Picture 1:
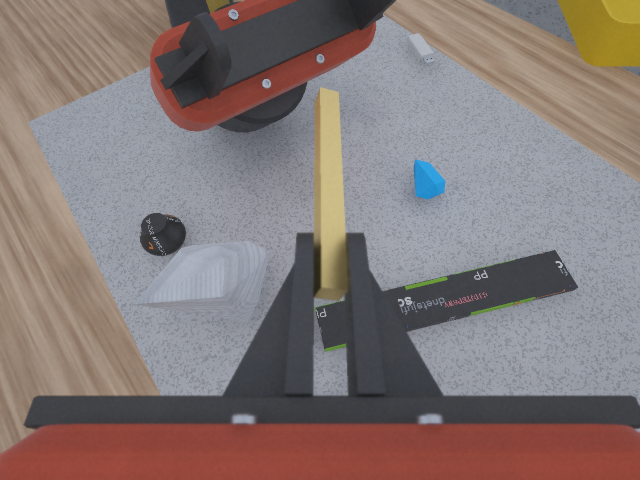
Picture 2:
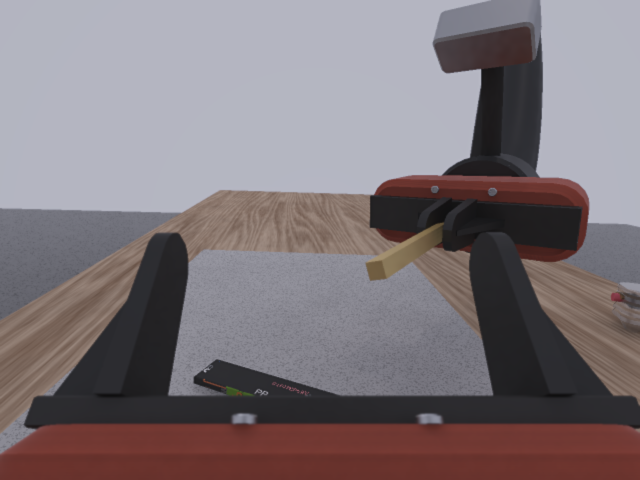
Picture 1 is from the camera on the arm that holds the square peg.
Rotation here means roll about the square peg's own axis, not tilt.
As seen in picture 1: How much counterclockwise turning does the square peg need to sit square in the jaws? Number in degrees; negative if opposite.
17
